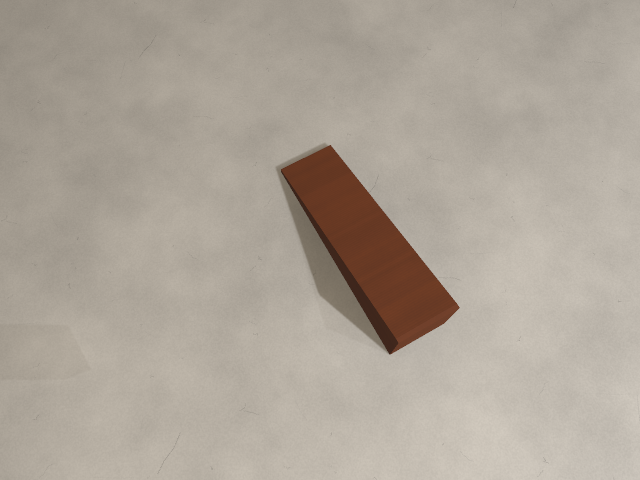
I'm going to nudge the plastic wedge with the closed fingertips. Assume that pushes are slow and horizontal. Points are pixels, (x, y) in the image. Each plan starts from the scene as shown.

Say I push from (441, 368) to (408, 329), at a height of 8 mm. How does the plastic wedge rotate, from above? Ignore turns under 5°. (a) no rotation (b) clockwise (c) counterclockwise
a

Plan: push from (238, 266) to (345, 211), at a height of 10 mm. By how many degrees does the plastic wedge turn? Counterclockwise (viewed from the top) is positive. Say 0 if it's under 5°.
-22

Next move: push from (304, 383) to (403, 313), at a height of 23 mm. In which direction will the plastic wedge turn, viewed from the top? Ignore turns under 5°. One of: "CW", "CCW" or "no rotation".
CCW
